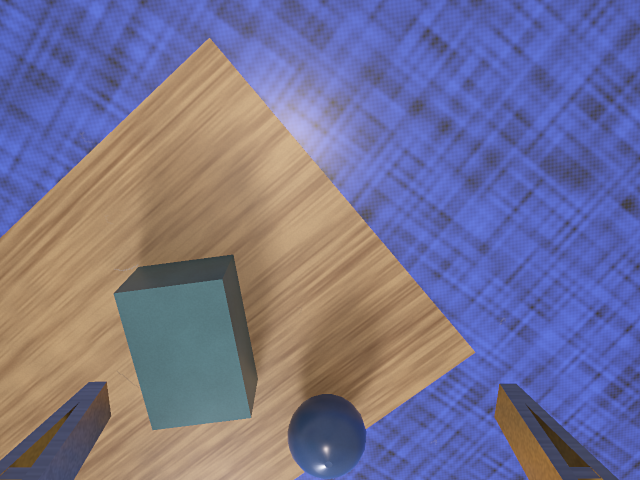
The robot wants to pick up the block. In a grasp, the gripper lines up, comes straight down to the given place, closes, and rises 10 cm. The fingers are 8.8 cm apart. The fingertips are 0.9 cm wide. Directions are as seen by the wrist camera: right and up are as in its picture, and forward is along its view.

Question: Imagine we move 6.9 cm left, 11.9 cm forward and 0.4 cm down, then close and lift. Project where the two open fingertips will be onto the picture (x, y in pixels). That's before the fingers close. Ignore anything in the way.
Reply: (73, 323) and (261, 325)

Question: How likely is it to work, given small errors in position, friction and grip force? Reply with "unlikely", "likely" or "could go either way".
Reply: likely

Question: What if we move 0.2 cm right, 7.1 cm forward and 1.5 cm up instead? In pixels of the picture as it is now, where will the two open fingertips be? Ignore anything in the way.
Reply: (197, 295) and (432, 297)
